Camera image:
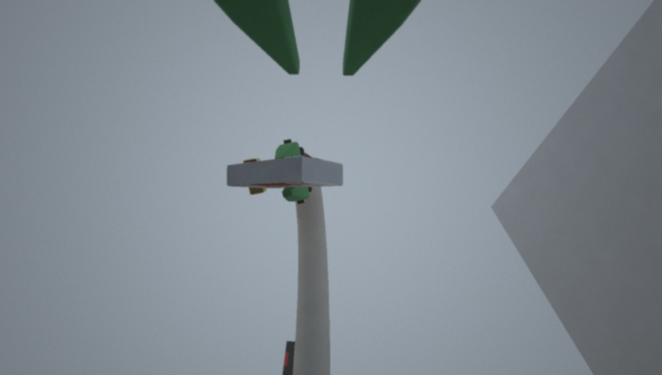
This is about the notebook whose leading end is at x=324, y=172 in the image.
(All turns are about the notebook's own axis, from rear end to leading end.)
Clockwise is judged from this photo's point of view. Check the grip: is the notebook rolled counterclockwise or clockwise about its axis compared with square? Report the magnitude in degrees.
14 deg clockwise
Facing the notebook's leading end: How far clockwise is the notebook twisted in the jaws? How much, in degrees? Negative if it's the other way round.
14
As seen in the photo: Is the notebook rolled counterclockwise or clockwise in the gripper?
clockwise
